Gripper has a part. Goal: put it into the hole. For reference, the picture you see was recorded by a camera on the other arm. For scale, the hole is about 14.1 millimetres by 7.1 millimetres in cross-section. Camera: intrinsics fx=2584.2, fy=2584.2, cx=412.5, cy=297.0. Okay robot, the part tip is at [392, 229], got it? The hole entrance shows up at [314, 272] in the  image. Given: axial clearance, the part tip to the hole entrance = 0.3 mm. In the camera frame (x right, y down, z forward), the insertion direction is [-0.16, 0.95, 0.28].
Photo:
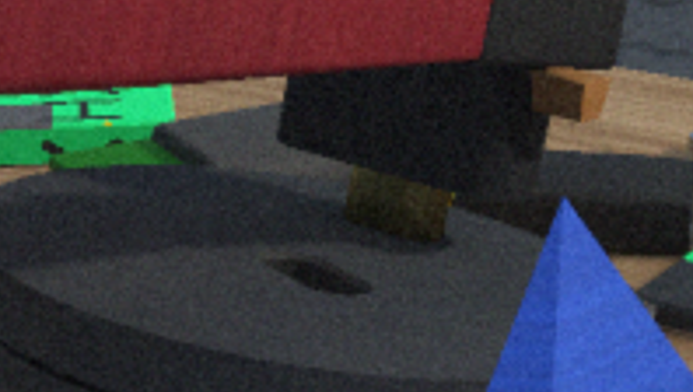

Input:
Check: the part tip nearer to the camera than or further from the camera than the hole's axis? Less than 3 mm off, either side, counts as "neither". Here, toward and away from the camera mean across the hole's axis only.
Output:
further
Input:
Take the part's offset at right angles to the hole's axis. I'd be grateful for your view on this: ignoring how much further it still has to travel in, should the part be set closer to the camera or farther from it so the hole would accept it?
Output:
closer
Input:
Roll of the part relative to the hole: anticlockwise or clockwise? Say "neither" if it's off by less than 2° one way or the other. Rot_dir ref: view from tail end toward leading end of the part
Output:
anticlockwise
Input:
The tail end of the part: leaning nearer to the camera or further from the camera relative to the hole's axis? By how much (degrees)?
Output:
further, 1.9°
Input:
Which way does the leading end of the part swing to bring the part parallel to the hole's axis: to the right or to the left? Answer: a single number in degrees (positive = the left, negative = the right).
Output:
-1.2
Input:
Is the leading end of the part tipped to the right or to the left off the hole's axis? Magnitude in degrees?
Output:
left, 1.2°
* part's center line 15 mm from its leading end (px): [416, 104]
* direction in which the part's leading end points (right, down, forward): [-0.18, 0.95, 0.24]
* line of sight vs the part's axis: 77.3°
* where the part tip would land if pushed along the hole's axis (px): [392, 231]
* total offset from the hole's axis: 24 mm
